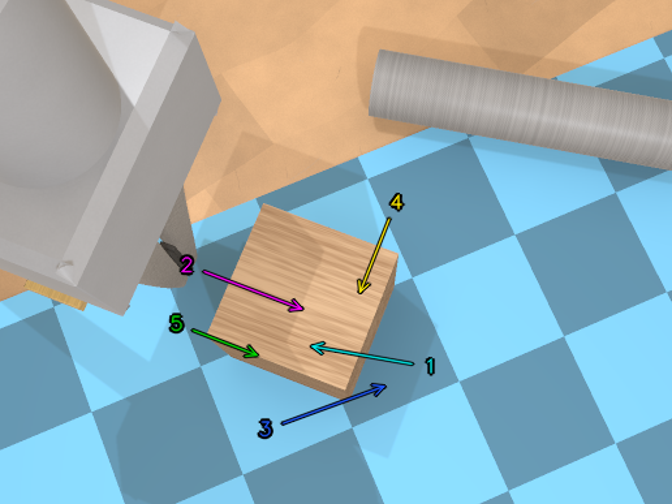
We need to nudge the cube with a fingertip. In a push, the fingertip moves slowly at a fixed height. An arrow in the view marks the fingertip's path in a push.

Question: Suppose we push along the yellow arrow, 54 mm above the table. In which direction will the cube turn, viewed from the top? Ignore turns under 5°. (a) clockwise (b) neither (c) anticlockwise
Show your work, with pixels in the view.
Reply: The push goes from (389, 218) to (360, 291).
In the view, it goes mostly down.
The center of mass is at (308, 309). Projected to the push's height, it's at (305, 299).
The push's line passes right of the center of mass.
Pushing down, right of the center of mass, turns it clockwise.
Answer: a
